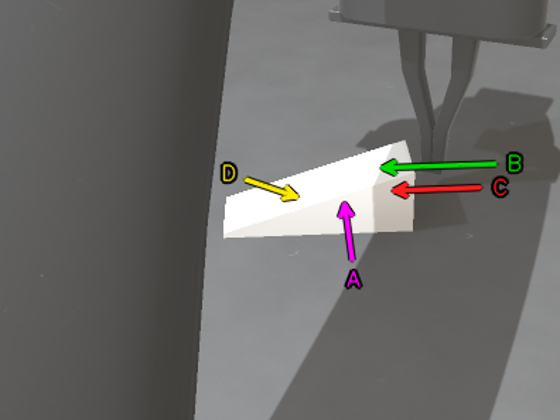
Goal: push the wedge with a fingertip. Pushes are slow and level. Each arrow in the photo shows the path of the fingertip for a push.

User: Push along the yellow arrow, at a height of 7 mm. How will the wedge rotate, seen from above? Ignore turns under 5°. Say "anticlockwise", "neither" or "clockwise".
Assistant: anticlockwise
